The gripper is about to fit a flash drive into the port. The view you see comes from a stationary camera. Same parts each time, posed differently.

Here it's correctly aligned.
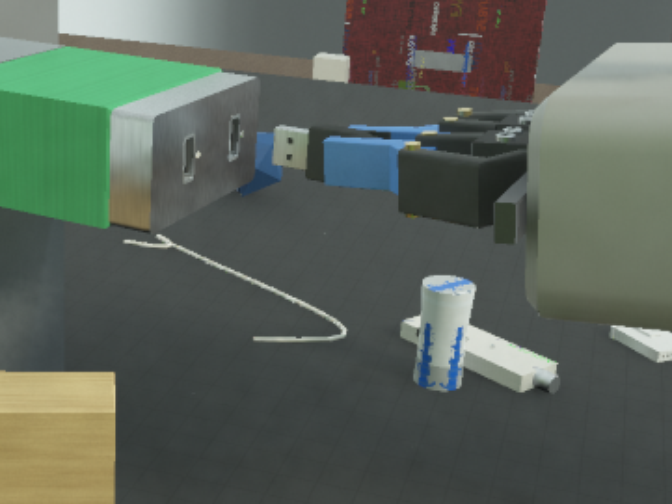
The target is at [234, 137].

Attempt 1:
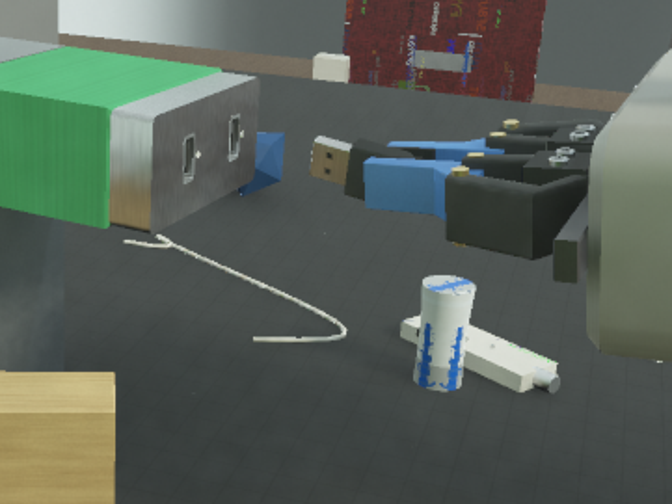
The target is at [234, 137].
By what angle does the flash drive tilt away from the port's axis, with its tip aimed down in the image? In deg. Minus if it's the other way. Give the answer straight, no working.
-6
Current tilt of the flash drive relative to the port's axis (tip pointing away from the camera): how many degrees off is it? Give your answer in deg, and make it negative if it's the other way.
-4
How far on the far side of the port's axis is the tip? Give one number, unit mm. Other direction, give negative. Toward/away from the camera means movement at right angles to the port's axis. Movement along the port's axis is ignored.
-10.8
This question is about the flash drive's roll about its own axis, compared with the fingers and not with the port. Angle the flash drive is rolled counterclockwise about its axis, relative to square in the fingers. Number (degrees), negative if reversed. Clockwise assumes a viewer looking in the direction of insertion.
10
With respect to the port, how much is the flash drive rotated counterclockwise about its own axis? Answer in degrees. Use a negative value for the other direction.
12

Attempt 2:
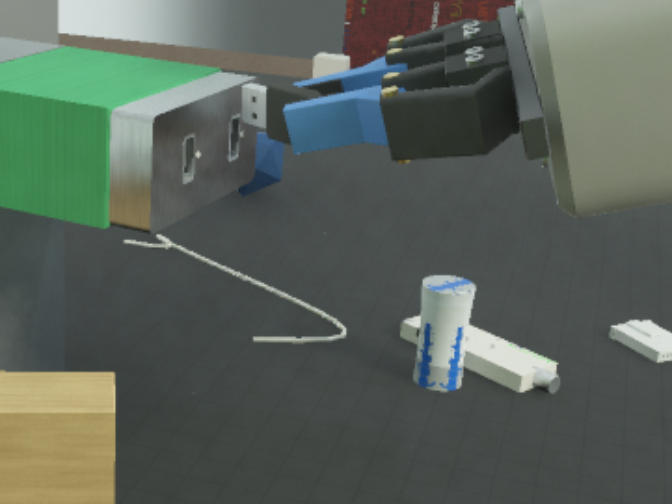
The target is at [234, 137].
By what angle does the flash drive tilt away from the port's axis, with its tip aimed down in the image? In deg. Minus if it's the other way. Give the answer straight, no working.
-5
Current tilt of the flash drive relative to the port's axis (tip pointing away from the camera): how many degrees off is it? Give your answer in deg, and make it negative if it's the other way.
19
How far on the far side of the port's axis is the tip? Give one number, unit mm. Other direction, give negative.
-2.7
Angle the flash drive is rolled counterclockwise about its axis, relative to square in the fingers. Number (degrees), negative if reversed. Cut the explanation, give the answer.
0
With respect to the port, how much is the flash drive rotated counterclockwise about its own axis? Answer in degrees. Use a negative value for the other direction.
6

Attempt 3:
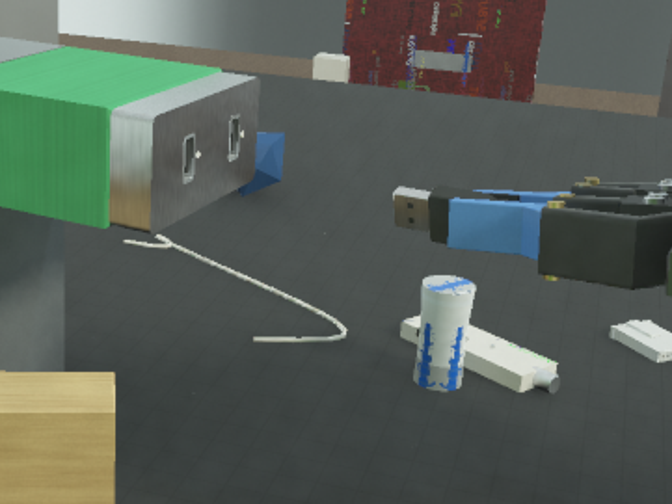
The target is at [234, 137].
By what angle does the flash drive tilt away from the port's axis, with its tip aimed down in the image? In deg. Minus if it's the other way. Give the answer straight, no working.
0
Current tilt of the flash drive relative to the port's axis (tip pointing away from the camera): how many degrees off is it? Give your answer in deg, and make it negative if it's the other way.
5
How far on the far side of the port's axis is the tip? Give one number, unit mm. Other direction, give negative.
4.8
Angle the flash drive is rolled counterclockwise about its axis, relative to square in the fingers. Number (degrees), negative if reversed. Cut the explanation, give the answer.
24
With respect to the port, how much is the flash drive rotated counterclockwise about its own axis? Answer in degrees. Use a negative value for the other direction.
17

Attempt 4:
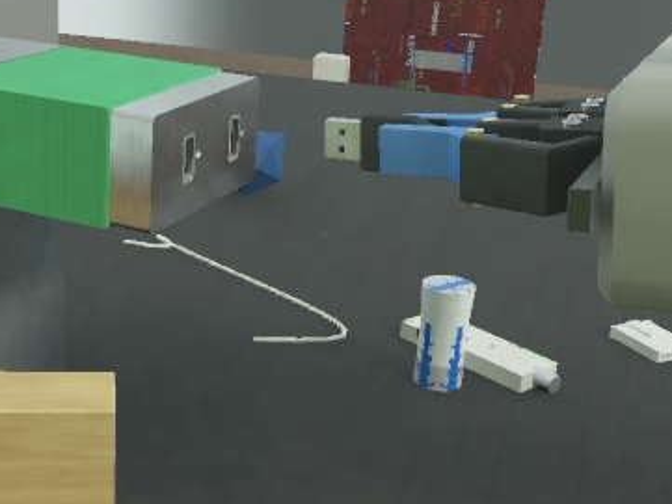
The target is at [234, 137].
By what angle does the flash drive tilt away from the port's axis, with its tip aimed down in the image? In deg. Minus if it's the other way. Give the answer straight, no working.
4
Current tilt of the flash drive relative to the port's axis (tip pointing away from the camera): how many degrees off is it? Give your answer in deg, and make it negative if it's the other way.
1
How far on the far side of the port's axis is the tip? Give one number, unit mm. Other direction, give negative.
-1.1
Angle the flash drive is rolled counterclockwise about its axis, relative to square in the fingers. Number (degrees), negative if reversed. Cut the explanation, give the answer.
0
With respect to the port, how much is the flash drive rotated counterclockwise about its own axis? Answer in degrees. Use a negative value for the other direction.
0

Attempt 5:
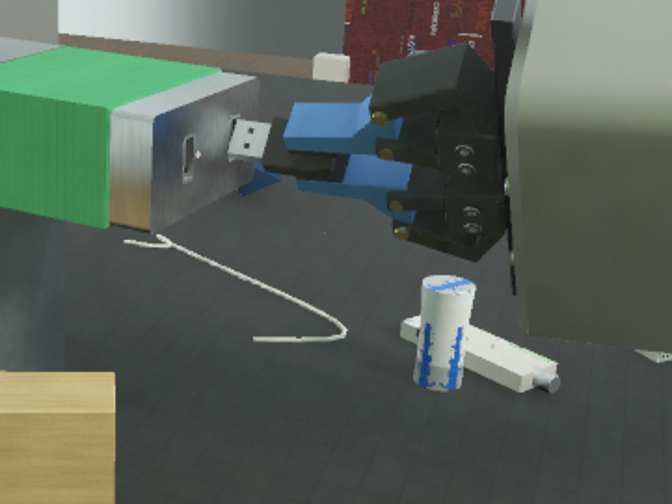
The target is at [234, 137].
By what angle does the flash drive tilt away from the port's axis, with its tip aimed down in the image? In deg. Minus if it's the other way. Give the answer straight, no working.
1
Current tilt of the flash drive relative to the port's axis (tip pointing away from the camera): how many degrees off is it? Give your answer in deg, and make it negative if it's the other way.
-5
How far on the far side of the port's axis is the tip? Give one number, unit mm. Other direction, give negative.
-2.5
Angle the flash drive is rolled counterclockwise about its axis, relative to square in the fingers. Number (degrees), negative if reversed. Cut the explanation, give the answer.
15
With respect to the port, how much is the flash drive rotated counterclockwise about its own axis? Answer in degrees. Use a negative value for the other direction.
-38
